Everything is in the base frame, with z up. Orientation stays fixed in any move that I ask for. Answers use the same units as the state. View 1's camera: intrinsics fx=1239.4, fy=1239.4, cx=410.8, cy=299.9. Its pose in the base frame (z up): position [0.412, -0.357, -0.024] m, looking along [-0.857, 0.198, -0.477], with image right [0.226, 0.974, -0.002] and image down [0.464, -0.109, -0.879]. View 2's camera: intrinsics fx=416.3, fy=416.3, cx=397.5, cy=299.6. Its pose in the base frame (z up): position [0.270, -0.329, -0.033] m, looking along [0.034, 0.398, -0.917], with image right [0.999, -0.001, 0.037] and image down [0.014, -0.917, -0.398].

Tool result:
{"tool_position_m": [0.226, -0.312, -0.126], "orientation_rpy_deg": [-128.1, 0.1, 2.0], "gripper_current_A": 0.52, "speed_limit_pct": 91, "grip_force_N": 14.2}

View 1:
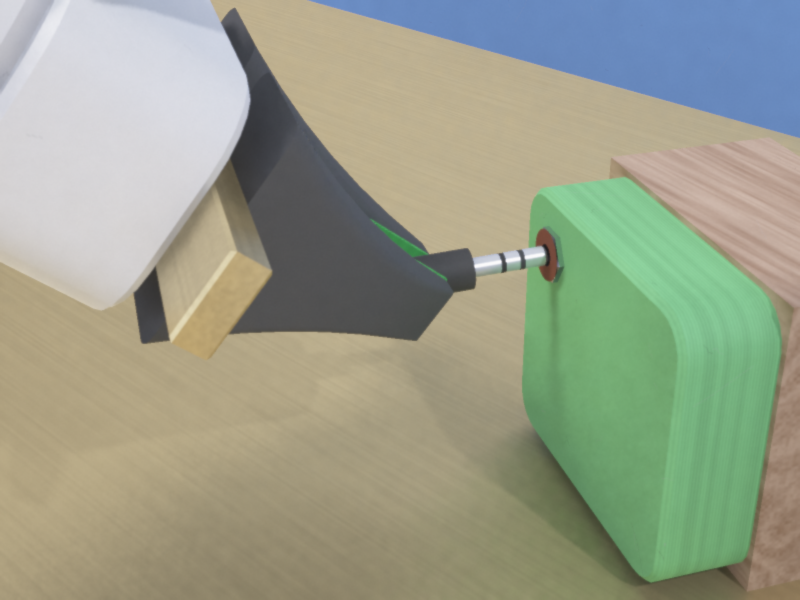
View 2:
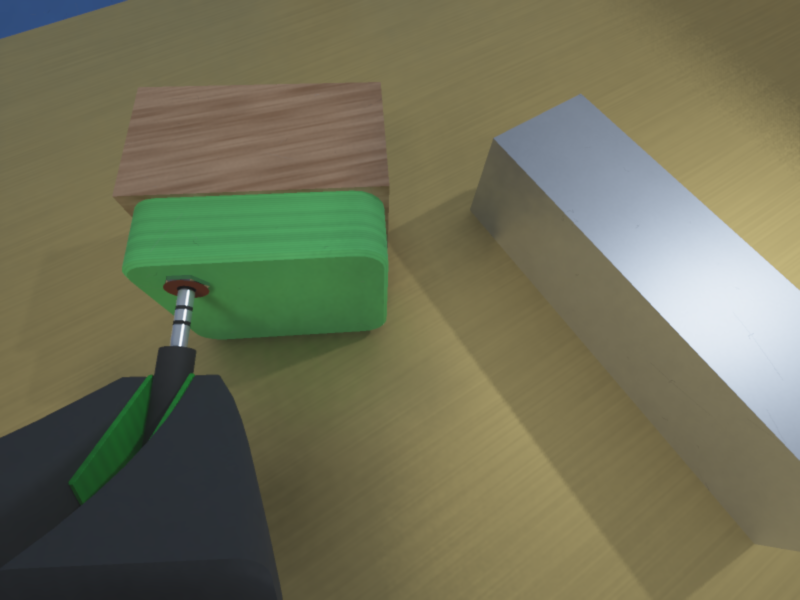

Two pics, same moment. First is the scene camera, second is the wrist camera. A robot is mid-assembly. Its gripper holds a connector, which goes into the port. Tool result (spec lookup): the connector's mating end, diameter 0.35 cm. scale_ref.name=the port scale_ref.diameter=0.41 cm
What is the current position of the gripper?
[0.226, -0.312, -0.126]
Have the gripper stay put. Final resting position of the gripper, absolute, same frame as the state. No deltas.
[0.226, -0.312, -0.126]
